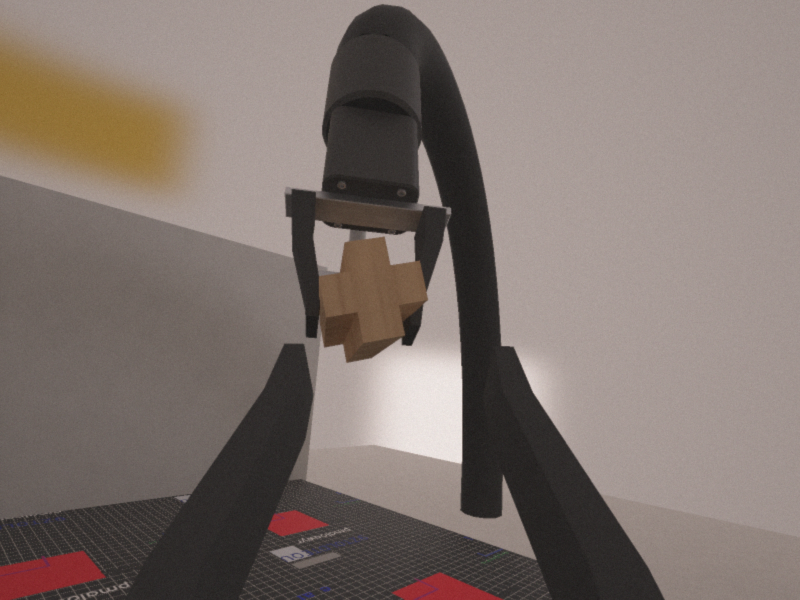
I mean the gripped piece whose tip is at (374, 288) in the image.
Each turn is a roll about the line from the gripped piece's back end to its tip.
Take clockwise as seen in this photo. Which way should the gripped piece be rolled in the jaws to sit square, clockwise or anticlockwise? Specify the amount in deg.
clockwise, 15°
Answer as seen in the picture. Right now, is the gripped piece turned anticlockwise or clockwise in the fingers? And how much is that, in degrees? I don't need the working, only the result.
anticlockwise, 15°
